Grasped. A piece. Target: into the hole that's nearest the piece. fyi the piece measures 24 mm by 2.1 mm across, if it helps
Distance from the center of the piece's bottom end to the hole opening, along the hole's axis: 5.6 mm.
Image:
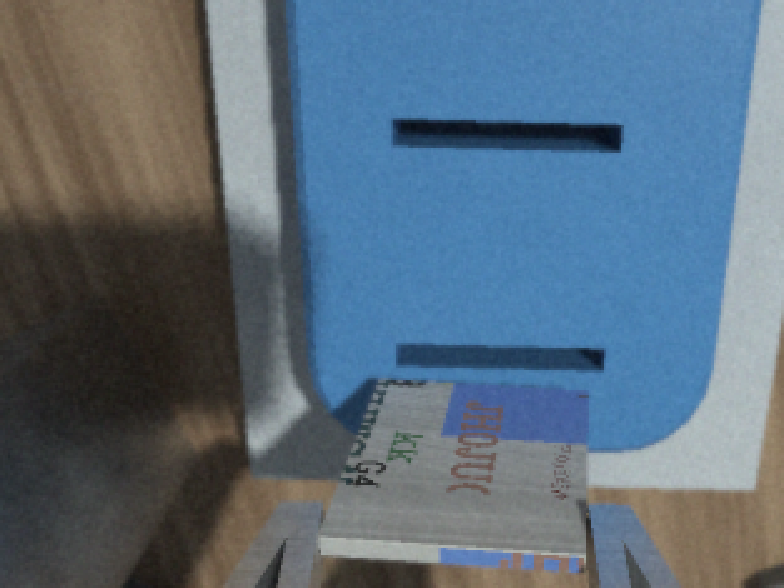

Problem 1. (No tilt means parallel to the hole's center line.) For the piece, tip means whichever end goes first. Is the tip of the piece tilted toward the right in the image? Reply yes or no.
yes
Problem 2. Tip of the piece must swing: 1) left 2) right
1
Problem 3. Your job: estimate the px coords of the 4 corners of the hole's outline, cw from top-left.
(395, 343), (605, 348), (603, 371), (396, 366)
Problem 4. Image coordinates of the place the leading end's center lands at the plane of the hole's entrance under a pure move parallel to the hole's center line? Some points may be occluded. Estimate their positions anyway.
(483, 375)
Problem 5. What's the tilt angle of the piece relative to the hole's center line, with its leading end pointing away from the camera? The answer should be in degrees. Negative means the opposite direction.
-6
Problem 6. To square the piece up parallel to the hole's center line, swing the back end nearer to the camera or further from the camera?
Nearer
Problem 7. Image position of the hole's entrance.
(500, 357)
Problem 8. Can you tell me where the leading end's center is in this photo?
(483, 392)
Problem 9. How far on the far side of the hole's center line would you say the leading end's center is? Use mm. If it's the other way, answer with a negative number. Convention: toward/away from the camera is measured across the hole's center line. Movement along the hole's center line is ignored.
2
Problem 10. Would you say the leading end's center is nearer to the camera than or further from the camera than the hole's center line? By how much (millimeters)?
Further, 2 mm
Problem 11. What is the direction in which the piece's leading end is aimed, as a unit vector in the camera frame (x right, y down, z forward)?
[0.09, -0.56, 0.83]
